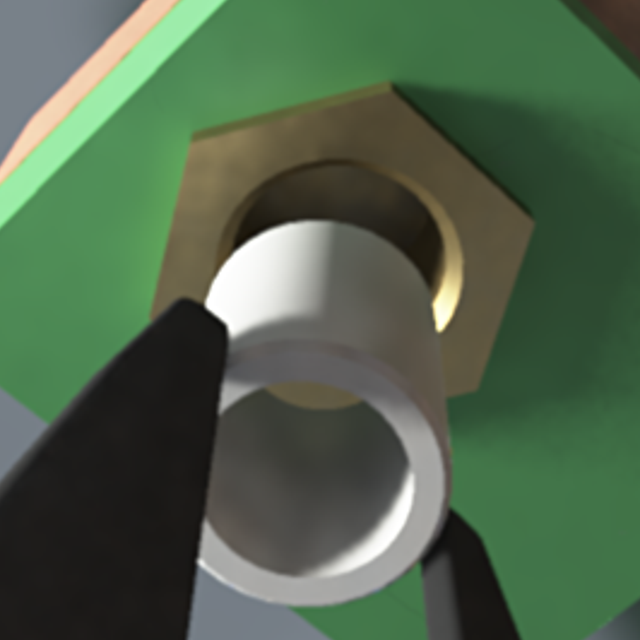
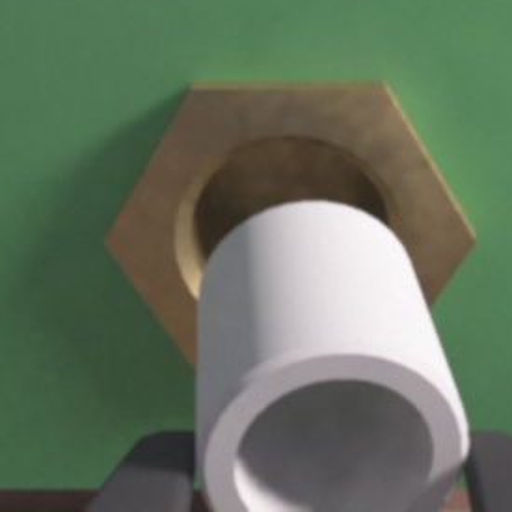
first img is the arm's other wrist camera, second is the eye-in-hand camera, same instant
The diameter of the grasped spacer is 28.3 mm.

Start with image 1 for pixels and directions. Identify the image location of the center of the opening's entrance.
[338, 271]

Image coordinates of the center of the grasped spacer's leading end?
[320, 331]

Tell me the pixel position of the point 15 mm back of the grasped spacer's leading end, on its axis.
[312, 397]

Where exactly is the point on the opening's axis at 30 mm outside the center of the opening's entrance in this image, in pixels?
[341, 416]

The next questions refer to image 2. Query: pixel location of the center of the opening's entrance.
[289, 242]

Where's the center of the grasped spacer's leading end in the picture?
[307, 298]

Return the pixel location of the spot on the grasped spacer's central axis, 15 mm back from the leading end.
[319, 371]

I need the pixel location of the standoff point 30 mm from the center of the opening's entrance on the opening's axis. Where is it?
[280, 362]

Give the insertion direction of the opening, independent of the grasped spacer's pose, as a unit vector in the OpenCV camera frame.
[0.00, -0.30, 0.95]

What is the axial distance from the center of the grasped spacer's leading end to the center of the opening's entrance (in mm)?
16.5

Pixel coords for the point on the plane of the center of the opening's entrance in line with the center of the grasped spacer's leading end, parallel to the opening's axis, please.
[309, 239]

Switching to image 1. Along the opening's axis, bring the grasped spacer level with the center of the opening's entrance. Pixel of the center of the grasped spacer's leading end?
[321, 260]

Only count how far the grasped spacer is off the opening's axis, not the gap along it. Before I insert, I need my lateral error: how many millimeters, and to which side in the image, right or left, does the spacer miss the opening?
2.4 mm, left

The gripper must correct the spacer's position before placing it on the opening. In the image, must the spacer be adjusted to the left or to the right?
To the right

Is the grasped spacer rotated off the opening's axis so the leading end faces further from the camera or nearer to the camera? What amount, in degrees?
7 deg further

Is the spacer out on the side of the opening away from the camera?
No

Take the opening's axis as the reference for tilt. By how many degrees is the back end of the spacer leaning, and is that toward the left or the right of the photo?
3°, toward the left.

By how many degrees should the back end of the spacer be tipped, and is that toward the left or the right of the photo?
3°, toward the right.

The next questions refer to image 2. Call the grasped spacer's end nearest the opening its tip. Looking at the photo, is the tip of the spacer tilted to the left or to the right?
To the left.

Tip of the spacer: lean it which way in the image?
Right
